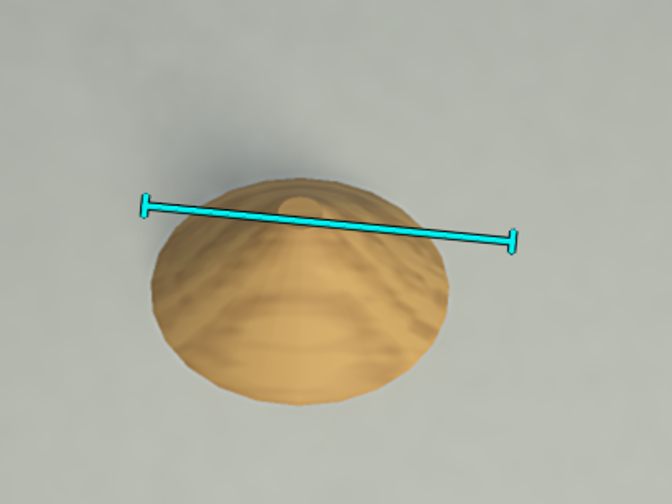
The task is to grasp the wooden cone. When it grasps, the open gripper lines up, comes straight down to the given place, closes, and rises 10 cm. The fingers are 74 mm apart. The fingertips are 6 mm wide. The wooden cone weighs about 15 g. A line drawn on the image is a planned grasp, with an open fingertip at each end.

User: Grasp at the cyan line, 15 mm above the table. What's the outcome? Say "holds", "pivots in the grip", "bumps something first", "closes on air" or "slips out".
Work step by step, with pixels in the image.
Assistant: Open fingertips: (145, 205) and (512, 241)
Way in: clear.
The fingers overlap it by 6 mm from their tips.
They meet a corner or a slope.
That's too steep for friction to hold.
Answer: slips out
